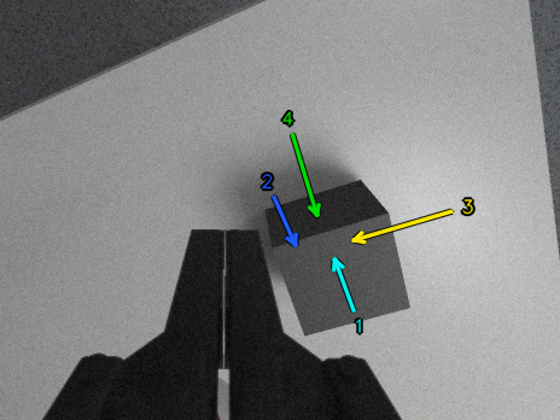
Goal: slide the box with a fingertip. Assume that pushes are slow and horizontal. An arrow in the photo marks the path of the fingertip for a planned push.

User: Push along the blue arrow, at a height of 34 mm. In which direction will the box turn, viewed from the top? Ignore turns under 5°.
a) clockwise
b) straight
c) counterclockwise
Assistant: c

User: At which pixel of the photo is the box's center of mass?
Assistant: (333, 256)

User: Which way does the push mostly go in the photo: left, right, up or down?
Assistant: down

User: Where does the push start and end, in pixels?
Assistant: From (274, 197) to (295, 244)
